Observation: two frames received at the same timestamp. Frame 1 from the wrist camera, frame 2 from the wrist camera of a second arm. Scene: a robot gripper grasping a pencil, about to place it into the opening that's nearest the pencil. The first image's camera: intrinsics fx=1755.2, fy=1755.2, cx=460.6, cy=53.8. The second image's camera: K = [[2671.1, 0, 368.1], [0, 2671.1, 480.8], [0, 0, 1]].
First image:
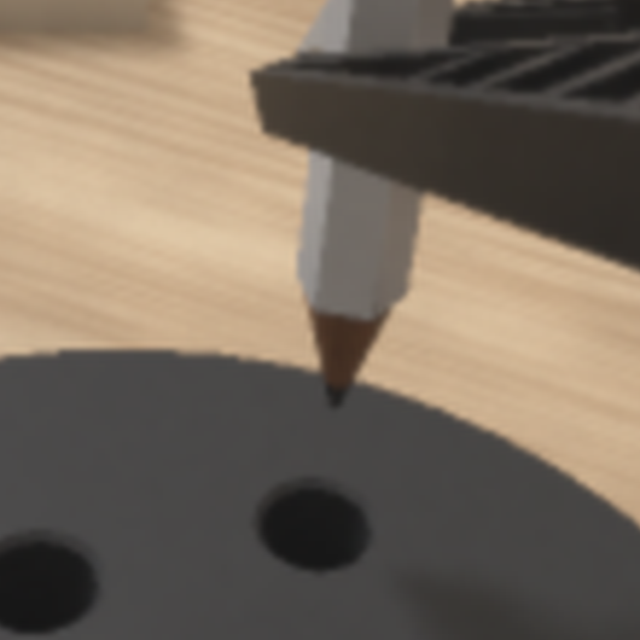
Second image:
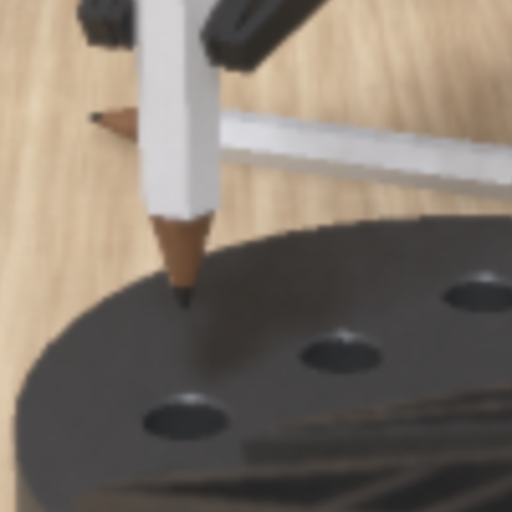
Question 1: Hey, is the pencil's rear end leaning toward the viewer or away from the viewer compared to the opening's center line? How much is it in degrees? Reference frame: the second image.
1.2° toward

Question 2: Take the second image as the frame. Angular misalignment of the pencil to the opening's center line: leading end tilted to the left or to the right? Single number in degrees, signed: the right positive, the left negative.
+0.5

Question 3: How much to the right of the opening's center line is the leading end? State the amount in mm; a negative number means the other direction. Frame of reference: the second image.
0.0
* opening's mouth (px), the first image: (317, 523)
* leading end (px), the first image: (334, 405)
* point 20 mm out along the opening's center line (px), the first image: (344, 358)
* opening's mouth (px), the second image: (185, 416)
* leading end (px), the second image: (184, 306)
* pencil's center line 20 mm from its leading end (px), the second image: (179, 147)
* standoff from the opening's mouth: 14.5 mm
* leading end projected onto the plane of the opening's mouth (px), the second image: (185, 417)
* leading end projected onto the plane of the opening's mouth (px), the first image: (315, 523)
